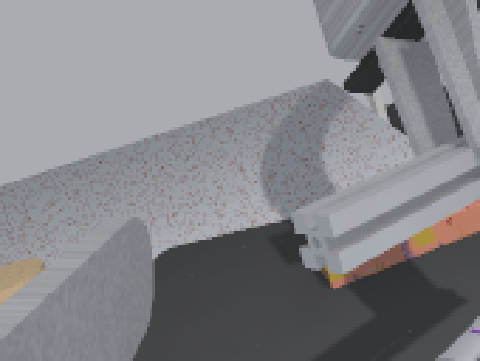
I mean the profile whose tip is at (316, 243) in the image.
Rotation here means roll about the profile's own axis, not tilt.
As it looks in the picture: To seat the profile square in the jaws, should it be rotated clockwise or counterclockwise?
Counterclockwise
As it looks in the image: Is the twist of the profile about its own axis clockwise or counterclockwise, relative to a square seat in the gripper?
Clockwise
